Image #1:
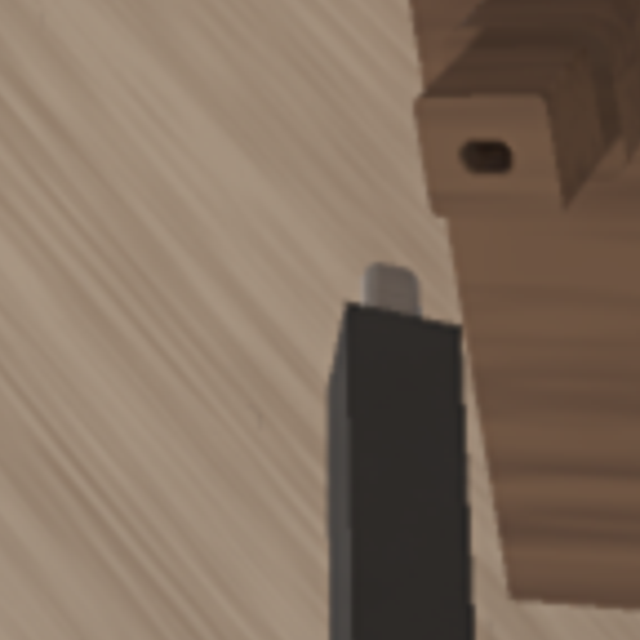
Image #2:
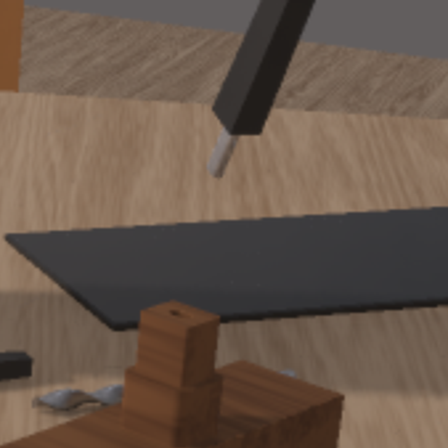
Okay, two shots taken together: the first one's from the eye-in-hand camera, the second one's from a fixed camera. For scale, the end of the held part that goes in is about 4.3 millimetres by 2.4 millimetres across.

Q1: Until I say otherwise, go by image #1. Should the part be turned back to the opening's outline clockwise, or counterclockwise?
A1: counterclockwise

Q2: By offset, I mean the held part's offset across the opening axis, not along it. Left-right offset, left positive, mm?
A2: -2.6 mm

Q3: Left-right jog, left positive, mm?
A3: 2.6 mm

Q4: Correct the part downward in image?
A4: Yes

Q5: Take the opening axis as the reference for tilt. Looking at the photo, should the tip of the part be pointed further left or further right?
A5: It should be pointed further right.
